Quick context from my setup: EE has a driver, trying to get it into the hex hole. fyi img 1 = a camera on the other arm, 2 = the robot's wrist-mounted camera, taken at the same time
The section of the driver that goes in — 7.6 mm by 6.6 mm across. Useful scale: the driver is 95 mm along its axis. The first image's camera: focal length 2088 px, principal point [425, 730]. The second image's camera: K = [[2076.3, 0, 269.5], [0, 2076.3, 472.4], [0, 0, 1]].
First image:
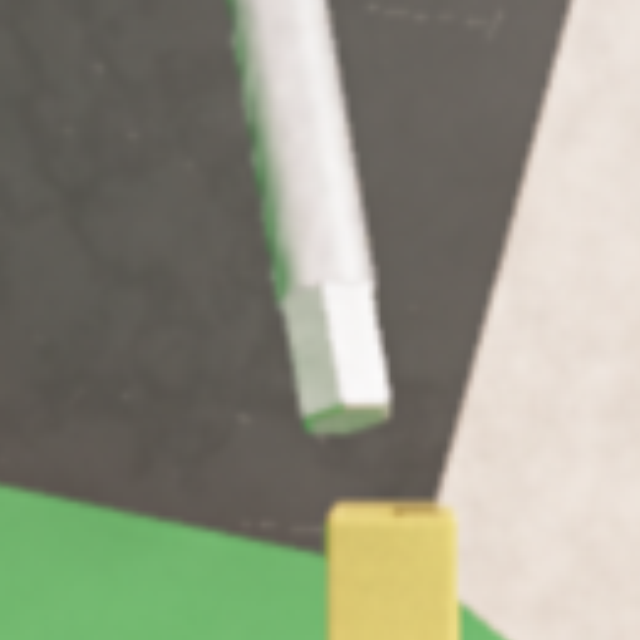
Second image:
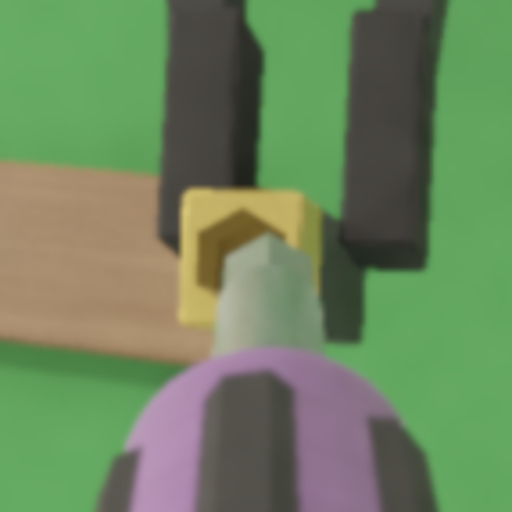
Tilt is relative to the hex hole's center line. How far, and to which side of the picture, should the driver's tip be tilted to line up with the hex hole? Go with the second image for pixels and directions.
9.1° to the right
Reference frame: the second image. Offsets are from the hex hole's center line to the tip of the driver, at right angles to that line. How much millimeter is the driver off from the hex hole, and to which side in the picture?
3.4 mm to the right
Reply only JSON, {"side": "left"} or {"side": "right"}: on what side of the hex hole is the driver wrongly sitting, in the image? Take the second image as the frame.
{"side": "right"}
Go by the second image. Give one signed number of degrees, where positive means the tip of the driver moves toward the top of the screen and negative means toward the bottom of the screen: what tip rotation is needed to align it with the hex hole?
-18.1
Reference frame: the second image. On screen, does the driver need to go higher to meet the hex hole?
Yes
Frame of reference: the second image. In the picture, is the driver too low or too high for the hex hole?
It's too low in the picture.
